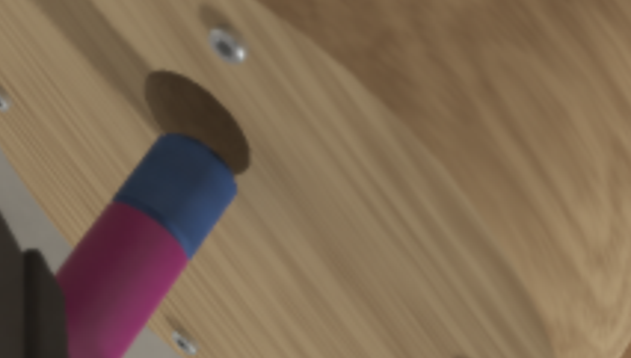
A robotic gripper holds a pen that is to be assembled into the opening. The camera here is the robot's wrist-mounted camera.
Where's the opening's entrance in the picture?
(195, 123)
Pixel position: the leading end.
(201, 159)
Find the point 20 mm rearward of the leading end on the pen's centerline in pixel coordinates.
(96, 303)
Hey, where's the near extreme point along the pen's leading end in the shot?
(212, 149)
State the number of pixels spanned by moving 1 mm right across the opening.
9.4
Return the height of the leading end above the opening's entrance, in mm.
0.7 mm
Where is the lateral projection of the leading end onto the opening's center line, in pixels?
(191, 127)
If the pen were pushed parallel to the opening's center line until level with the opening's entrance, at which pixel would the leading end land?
(205, 155)
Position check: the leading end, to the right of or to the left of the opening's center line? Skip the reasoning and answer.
Right
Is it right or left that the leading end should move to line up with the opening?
Left
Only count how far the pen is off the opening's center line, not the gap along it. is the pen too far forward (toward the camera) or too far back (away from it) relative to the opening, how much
too far back, 4.1 mm
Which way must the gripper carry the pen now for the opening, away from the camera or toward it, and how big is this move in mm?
Toward the camera, 4.1 mm.
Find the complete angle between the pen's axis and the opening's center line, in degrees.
8°
